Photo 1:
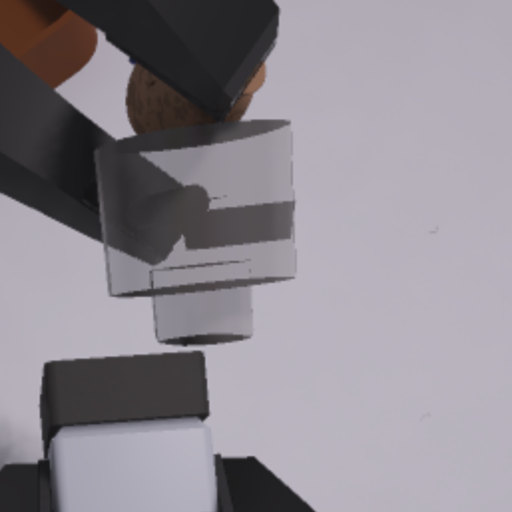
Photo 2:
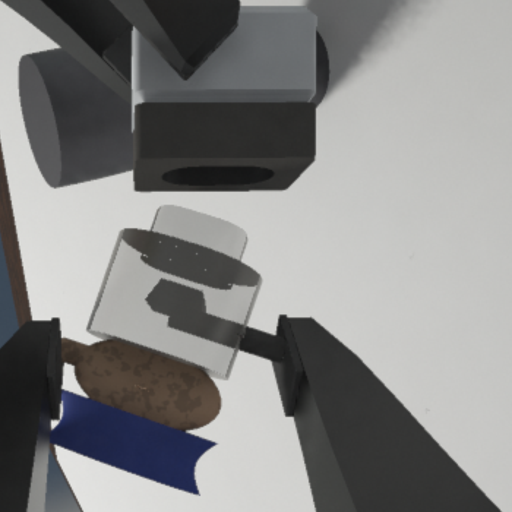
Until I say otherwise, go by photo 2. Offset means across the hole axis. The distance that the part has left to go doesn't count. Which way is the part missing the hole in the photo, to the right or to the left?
It's missing it to the left.
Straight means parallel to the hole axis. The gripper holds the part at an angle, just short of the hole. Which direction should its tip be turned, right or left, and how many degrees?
Left, 19 degrees
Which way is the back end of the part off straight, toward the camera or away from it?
Toward the camera, by 6°.
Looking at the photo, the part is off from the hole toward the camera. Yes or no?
No
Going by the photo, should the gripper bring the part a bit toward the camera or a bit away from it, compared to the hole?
A bit toward the camera, 13.6 mm.
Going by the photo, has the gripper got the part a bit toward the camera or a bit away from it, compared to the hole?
A bit away from the camera, 13.6 mm.
